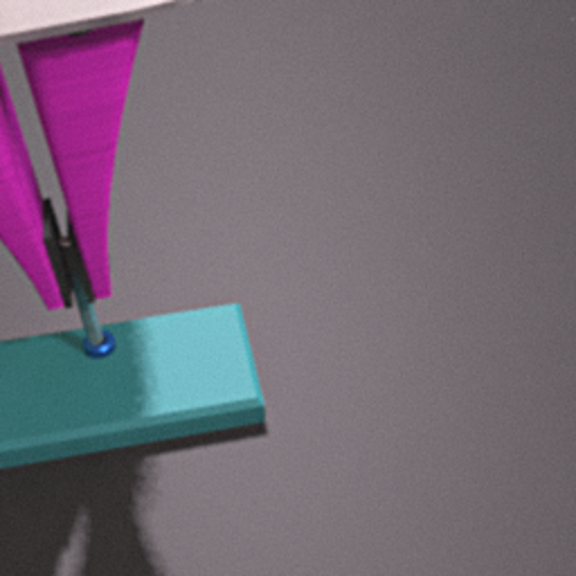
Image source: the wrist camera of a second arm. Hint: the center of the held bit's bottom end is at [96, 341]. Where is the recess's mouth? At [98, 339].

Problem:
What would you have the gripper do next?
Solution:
Swing the held bit's rear end 5° right and 3° away from the camera, pivoting on its leading end. Shift the held bit 1 mm right and 3 mm away from the camera. Then slide it straight in.
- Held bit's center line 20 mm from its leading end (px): [78, 283]
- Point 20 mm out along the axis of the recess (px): [87, 278]
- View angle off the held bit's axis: 46°
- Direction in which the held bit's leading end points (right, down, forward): [0.08, 0.79, 0.60]
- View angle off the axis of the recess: 49°
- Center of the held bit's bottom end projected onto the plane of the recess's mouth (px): [97, 347]
